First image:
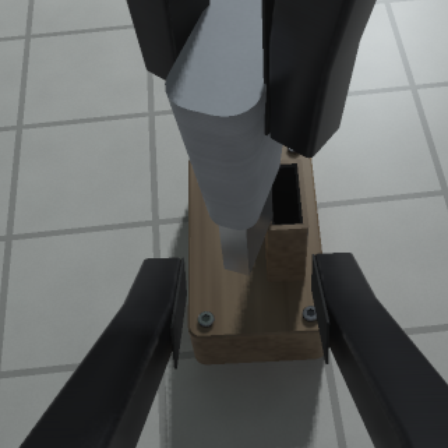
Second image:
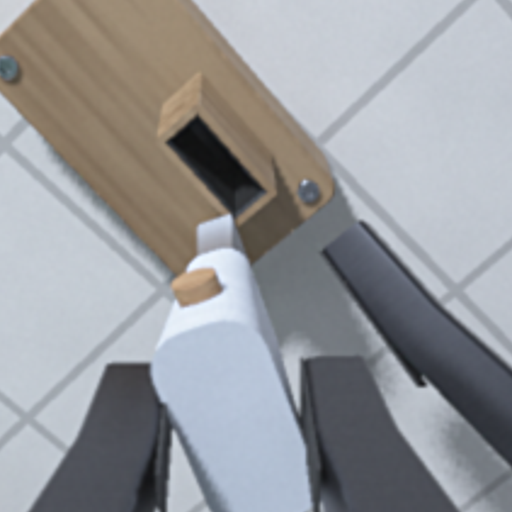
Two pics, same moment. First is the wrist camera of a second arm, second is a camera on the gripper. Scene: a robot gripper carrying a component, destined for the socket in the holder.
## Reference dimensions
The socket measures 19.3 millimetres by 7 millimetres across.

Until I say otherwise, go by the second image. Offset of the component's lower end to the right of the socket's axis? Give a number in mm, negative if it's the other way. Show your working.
Tip at (230, 260), socket at (216, 167)
Gap along the axis ≈ 0.4 mm
Pushed straight in, it lands at (230, 259)
Its miss has a component of 12.6 px to the right
Scale that way ≈ 5.04 px/mm
Offset = 12.6 / 5.04 = 2.5 mm
So: 2.5
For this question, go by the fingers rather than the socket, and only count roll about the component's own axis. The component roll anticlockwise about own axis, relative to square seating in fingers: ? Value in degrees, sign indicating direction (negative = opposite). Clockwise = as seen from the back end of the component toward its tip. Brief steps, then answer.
Across its tip, its midline runs from (215, 265) to (245, 255)
Square in the fingers, that would run from (214, 261) to (246, 259)
So it's rolled about 18° anticlockwise
So: 18
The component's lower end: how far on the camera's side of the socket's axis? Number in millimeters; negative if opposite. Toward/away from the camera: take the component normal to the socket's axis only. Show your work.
The second image: tip at (230, 260), socket at (216, 167)
The first image: tip at (248, 244), socket at (284, 193)
Let g be the gap along the axis, d the offset away from the second image's camera, and s the offset to the right in the second image
s ≈ 2.5 mm
In the second image it looks 18.4 mm out along the axis: 0.28 g + 0.96 d - 0.02 s = 18.4
In the first image it looks -13.4 mm out along the axis: 0.6 g - 0.65 d - 0.47 s = -13.4
Solving: g = 0.3 mm, d = 19.1 mm
So: -19.1
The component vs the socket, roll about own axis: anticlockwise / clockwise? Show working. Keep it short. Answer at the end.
Across its tip, its midline runs from (215, 265) to (245, 255)
Matched to the socket, that would run from (218, 270) to (242, 250)
So it's rolled about 22° clockwise
So: Clockwise
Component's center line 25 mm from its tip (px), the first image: (245, 187)
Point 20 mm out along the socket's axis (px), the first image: (285, 146)
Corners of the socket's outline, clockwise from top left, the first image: (269, 166), (294, 165), (300, 221), (274, 223)
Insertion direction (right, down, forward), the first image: [0.04, 0.52, 0.85]
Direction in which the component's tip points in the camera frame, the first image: [0.04, 0.51, 0.86]
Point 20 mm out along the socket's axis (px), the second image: (216, 199)
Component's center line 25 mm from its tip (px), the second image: (232, 310)
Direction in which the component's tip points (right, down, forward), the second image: [-0.01, -0.45, 0.89]
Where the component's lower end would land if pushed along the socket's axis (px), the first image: (249, 245)
